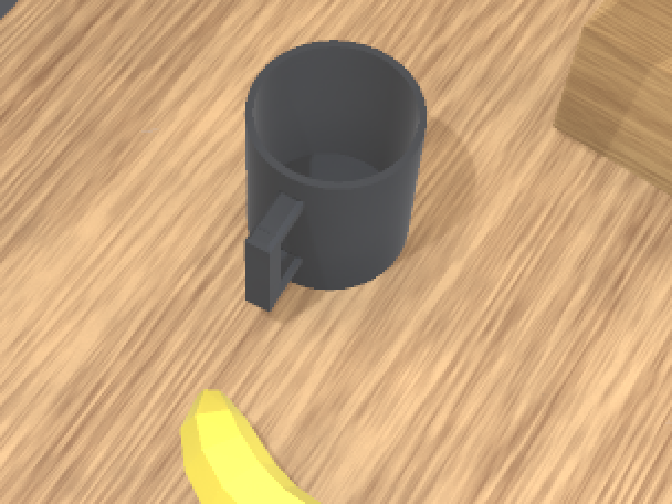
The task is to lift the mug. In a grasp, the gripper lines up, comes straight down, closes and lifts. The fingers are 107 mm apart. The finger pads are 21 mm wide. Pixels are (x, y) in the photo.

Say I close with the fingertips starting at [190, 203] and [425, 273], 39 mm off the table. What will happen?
It's held firmly, and lifts cleanly.
